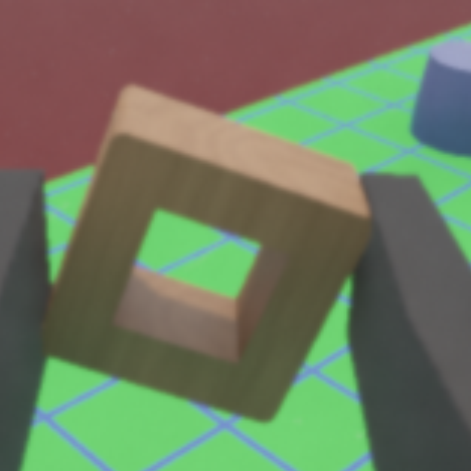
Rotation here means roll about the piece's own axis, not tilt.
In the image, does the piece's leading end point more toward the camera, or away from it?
away
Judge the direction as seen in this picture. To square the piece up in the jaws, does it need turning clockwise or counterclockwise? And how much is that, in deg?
counterclockwise, 20 deg
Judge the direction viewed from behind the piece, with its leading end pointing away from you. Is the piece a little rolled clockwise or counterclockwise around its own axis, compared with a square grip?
clockwise
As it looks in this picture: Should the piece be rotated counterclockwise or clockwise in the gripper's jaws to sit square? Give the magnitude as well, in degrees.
counterclockwise, 20 deg
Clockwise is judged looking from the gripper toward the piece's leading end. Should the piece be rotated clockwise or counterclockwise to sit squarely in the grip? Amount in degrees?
counterclockwise, 20 deg
